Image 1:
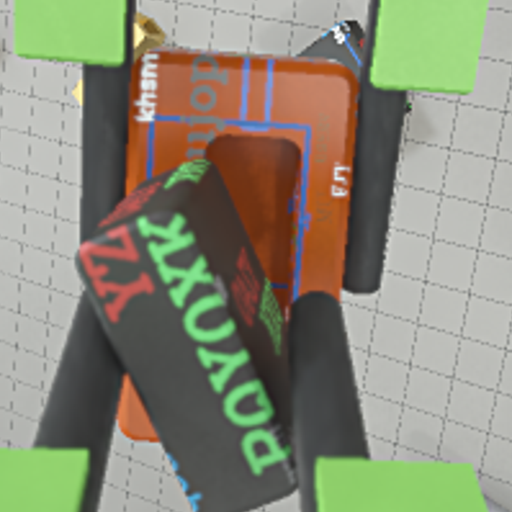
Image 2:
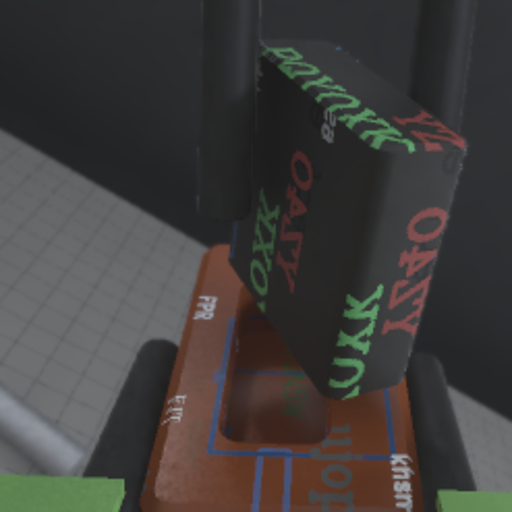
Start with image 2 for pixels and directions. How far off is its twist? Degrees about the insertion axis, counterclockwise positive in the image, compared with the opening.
+27

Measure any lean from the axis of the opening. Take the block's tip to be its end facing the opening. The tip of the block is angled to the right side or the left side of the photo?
It is angled to the left side.

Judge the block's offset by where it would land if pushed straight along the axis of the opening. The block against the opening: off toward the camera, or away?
away

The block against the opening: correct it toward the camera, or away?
toward the camera

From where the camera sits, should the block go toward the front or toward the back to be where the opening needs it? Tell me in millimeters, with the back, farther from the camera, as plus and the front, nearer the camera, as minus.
-2.8 mm

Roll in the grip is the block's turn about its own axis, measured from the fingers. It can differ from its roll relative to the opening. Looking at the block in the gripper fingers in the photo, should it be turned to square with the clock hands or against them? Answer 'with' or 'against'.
with

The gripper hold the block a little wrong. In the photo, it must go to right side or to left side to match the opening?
Left side
